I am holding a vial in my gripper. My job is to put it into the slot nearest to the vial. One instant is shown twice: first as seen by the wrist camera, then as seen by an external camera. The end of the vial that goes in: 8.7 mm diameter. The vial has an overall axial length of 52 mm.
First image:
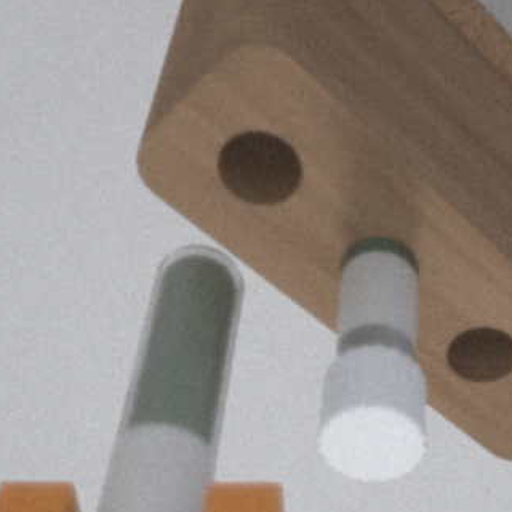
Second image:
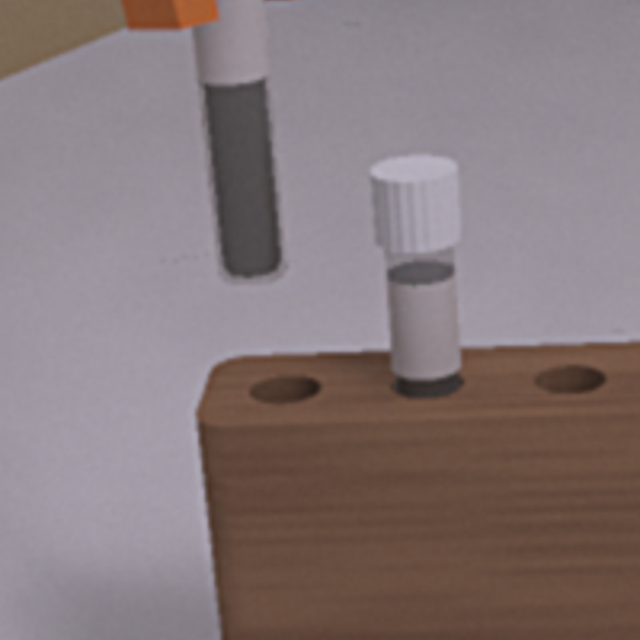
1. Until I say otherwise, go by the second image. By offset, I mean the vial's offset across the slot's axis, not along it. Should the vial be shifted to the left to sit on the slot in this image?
No
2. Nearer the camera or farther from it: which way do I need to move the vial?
Farther from it.
